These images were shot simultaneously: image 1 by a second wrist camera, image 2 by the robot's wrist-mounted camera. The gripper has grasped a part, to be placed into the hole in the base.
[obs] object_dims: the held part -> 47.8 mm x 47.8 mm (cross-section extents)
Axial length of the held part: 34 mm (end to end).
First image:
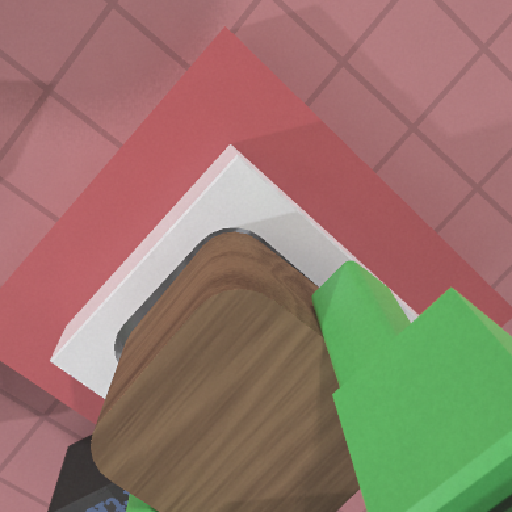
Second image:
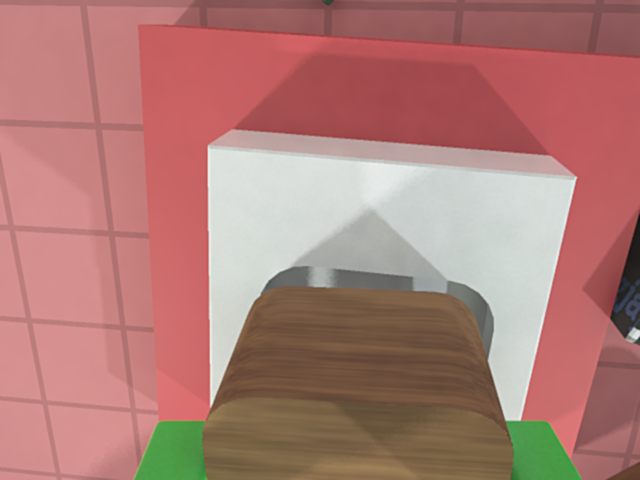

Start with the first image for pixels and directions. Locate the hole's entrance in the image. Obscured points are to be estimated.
(235, 342)
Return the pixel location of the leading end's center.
(241, 344)
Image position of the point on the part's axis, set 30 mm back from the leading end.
(248, 422)
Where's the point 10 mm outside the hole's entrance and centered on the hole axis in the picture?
(239, 363)
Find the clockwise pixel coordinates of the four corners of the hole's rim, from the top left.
(229, 209), (369, 331), (240, 456), (96, 353)
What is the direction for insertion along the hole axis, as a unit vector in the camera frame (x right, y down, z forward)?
[-0.07, -0.26, 0.96]
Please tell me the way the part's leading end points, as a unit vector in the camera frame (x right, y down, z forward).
[-0.01, -0.25, 0.97]
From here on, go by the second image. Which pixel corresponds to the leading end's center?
(358, 384)
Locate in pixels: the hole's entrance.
(367, 375)
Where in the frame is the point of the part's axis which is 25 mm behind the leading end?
(354, 473)
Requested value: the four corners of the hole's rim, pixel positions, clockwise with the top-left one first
(259, 260), (502, 286), (464, 479), (254, 451)
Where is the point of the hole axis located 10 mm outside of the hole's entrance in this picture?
(365, 403)
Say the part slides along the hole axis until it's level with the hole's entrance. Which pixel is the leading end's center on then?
(359, 375)
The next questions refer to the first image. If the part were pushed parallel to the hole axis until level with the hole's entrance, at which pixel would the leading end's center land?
(240, 337)
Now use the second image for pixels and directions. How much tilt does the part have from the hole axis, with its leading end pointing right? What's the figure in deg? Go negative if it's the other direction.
-2
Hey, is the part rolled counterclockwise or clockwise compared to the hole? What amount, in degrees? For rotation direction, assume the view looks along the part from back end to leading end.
Counterclockwise, 3°
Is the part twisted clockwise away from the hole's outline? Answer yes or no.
No
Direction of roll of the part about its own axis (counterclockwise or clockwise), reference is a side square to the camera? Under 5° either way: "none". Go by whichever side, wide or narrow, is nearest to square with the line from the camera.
none
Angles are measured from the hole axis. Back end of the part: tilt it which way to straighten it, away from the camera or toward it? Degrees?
Toward the camera, 4°
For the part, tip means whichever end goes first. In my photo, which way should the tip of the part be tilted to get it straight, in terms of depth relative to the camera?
Away from the camera
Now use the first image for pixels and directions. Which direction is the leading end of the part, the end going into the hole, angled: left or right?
right
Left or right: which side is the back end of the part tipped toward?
Left
